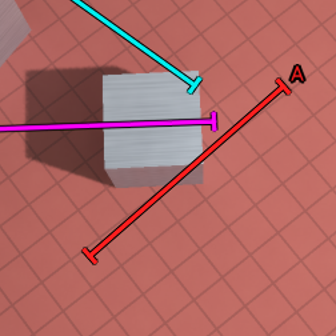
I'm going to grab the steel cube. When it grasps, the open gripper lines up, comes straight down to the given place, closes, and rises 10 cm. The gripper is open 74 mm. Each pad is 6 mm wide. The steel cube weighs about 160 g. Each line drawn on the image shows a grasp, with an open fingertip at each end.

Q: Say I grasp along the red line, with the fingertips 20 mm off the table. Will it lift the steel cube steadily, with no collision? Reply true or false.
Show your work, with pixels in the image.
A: Open fingertips: (89, 255) and (283, 86)
Way in: clear.
The fingers overlap it by 7 mm from their tips.
They meet a corner or a slope.
That's too steep for friction to hold.
Answer: false
